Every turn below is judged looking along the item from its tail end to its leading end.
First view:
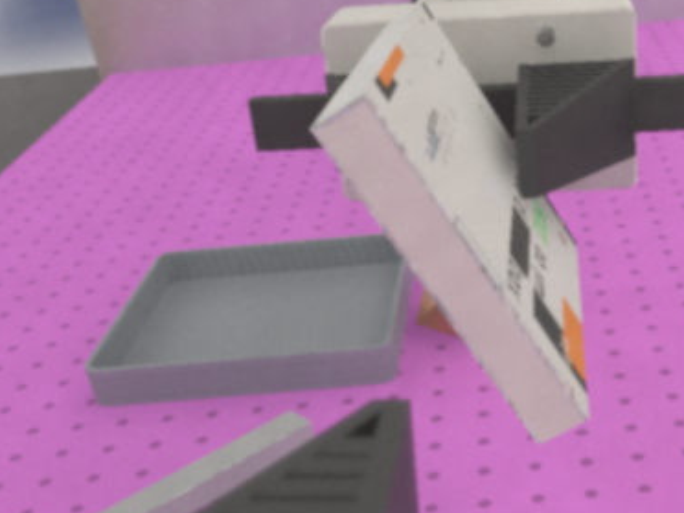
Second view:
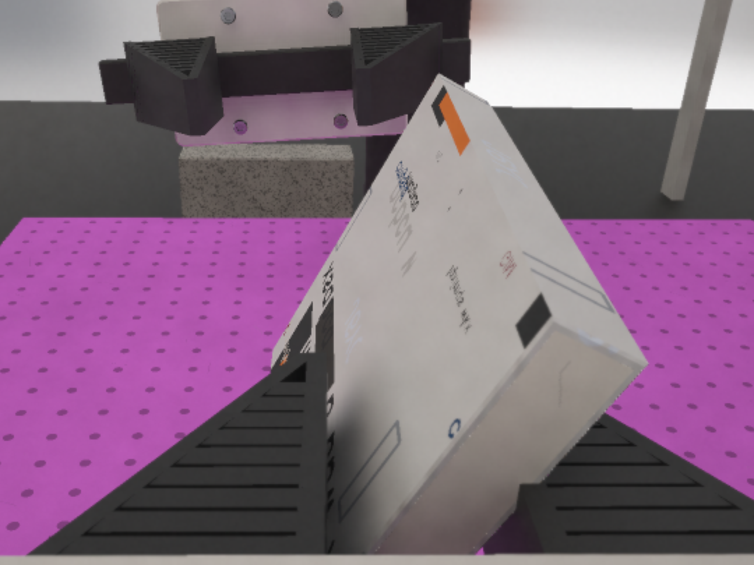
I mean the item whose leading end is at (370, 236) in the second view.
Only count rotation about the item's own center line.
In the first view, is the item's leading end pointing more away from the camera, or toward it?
toward
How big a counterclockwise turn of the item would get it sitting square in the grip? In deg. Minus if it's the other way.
29
